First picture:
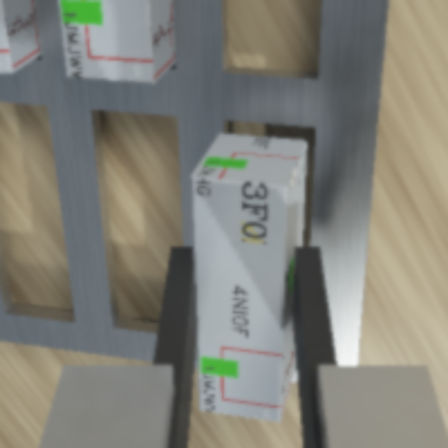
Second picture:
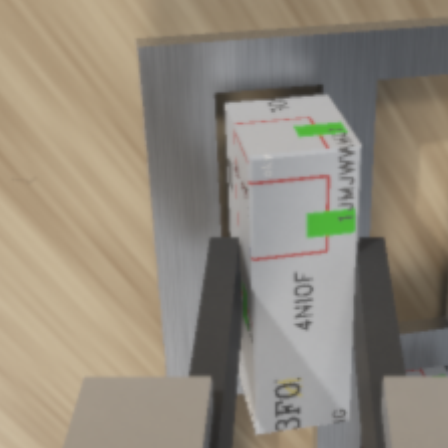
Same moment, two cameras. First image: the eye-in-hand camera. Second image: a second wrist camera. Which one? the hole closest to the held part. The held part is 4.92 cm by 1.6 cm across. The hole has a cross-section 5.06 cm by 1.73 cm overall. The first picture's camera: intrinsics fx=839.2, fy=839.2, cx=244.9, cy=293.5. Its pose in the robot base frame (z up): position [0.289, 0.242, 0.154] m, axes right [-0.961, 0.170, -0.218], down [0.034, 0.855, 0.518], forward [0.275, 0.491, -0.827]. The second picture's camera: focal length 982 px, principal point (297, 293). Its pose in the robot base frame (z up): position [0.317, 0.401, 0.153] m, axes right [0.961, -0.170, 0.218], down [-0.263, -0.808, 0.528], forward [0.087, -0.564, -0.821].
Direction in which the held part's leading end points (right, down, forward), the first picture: [0.22, -0.52, 0.83]
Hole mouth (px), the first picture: (267, 244)
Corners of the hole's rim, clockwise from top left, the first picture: (223, 119), (316, 127), (305, 353), (226, 342)
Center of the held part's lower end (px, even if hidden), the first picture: (261, 255)
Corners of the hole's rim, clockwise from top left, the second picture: (214, 93), (323, 84), (319, 345), (226, 357)
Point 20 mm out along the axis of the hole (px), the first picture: (245, 297)
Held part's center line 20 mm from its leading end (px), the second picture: (304, 302)
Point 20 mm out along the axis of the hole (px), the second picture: (297, 292)
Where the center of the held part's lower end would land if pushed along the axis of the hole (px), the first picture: (265, 246)
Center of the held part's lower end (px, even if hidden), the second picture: (278, 238)
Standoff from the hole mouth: 3.6 mm
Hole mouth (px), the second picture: (271, 230)
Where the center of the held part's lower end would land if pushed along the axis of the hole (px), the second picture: (273, 228)
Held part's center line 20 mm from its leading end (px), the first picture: (238, 309)
